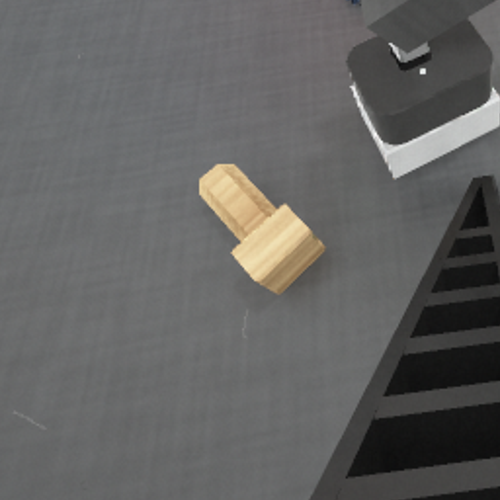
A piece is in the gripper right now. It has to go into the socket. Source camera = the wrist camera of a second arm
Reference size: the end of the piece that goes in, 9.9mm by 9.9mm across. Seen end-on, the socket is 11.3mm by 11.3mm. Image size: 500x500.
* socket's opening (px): (411, 52)
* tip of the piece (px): (409, 47)
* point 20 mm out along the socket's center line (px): (403, 10)
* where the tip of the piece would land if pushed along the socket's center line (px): (410, 52)
